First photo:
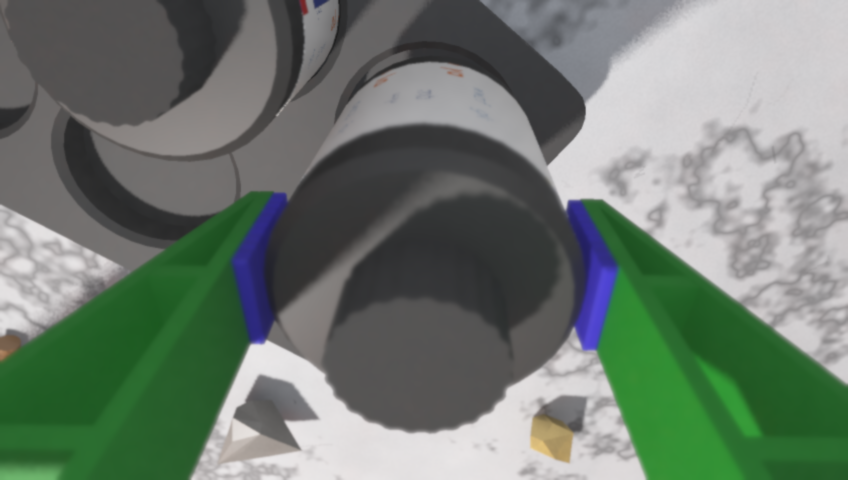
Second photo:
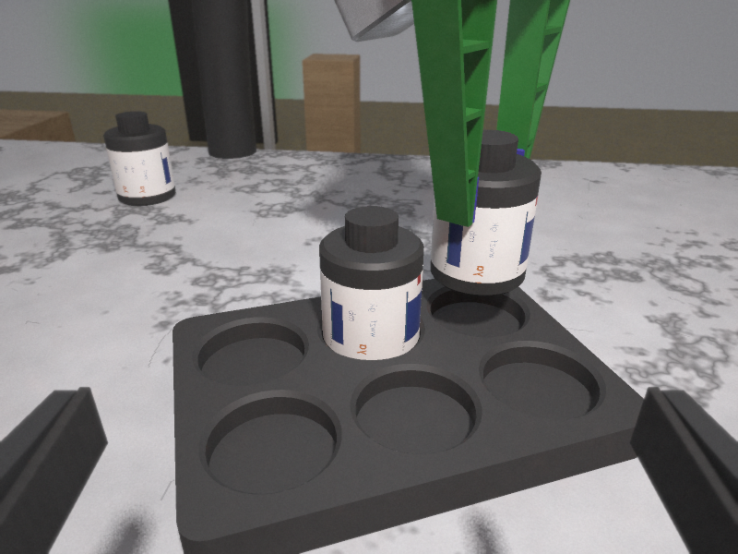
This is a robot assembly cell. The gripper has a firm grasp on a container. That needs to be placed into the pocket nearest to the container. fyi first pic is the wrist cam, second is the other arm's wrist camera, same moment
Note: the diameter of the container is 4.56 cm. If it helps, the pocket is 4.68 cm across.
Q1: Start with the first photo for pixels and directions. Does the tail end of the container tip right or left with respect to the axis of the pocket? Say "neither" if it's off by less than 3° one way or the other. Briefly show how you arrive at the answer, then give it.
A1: Leading end at [434, 154]
50 mm back along its center line: [424, 283]
If it were straight, that would be at [434, 281]
The difference has a component of 10.4 px left
At about 6.73 px/mm, that's 10.4 / 6.73 = 1.5 mm
Its tail end leans asin(1.5 / 50) = 2° that way, so its leading end points right
Answer: neither
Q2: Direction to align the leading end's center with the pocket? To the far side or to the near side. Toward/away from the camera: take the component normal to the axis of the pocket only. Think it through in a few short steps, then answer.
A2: The first photo: leading end at [434, 154], pocket at [427, 140]
The second photo: leading end at [476, 273], pocket at [477, 307]
Let g be the gap along the axis, d the offset away from the first photo's camera, and s the offset to the right in the first photo
s ≈ 1.7 mm
In the first photo it looks 3.2 mm out along the axis: 0.35 g + 0.94 d - 0.02 s = 3.2
In the second photo it looks 16.6 mm out along the axis: 0.85 g - 0.19 d + 0.48 s = 16.6
Solving: g = 17.9 mm, d = -3.2 mm
Answer: far side
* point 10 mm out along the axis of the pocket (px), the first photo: [427, 154]
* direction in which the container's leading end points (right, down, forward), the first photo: [0.03, -0.52, 0.85]
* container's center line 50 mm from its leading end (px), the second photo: [487, 175]
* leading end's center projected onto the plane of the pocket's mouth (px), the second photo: [473, 304]
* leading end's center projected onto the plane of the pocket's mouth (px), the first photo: [434, 129]
